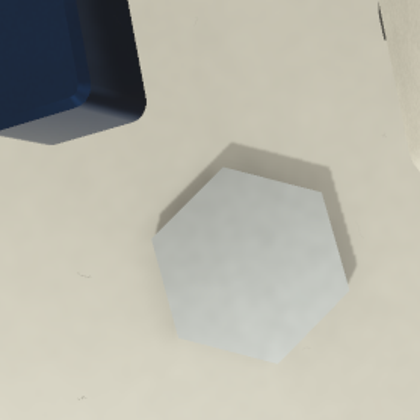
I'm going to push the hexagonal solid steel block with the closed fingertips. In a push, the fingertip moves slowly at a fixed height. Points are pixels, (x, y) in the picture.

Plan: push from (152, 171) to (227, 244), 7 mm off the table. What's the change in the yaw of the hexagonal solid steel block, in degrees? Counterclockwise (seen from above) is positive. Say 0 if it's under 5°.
0
